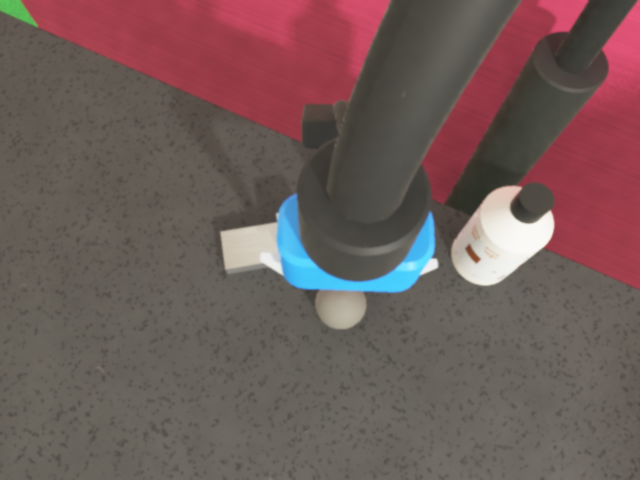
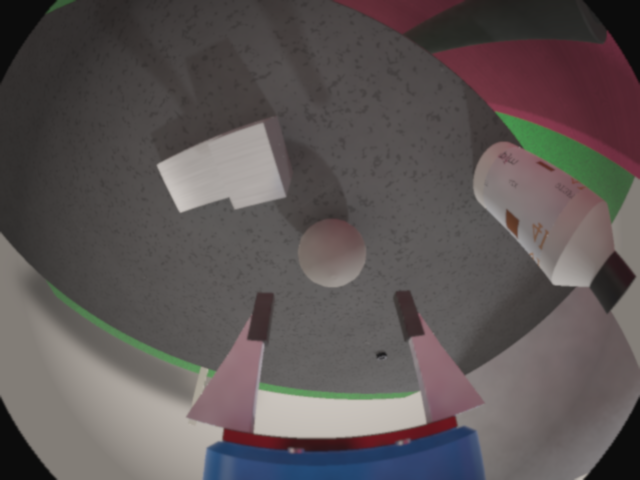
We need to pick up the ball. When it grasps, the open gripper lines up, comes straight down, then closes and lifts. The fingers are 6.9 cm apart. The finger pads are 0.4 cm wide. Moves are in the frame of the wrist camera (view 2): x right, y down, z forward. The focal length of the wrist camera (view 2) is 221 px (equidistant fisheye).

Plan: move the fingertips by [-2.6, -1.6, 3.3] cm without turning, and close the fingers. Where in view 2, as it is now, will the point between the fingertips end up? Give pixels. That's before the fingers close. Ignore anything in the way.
[295, 262]

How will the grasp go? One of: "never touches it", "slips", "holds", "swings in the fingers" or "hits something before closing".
hits something before closing

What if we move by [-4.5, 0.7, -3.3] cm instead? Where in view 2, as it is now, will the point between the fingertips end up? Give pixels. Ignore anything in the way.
[238, 326]

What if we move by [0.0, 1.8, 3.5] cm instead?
[331, 308]

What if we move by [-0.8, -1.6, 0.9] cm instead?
[321, 267]
